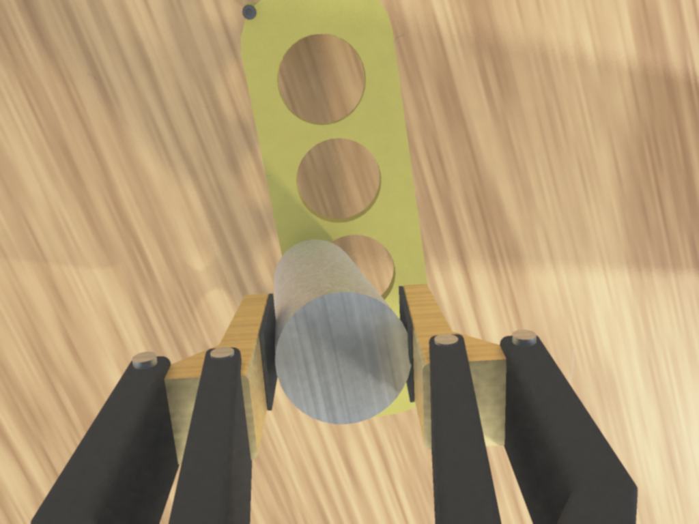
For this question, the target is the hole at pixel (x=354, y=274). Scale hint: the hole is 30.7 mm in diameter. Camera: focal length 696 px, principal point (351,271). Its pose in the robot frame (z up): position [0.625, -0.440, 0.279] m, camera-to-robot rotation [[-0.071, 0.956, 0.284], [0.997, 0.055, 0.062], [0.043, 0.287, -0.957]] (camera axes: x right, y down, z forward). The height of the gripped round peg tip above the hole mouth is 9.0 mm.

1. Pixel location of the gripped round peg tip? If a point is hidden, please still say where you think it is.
(315,280)

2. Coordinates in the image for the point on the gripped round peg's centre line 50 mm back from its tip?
(325,308)

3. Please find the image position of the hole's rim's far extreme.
(357,312)

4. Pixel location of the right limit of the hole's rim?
(395,271)

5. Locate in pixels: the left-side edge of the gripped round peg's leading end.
(274,283)

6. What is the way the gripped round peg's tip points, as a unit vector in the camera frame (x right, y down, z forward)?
[-0.11, -0.15, 0.98]

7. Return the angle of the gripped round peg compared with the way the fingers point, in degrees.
12°

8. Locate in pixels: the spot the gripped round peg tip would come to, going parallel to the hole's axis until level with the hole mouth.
(315,272)

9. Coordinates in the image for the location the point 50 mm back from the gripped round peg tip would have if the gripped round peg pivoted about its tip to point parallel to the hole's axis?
(314,331)

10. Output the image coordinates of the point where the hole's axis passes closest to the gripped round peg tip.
(356,281)

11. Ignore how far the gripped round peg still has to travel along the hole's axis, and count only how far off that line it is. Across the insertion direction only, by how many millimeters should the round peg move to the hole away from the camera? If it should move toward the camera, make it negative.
+1.7 mm

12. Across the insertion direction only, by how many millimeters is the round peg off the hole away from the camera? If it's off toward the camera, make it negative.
-1.7 mm

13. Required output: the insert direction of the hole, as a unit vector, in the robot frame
[0.00, 0.00, -1.00]

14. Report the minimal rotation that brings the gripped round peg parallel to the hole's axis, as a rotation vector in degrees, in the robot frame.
[3, 8, 0]

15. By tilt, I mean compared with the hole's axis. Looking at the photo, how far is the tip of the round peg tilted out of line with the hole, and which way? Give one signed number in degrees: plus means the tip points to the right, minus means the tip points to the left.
-4°

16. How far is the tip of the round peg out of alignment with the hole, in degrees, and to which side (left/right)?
4 degrees, left

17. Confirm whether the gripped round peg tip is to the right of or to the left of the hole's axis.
left

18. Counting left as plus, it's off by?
14.6 mm

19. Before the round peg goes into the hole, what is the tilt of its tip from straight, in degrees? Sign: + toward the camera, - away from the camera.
-8°

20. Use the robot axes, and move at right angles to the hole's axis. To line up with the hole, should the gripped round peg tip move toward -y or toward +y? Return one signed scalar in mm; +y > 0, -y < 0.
14.7
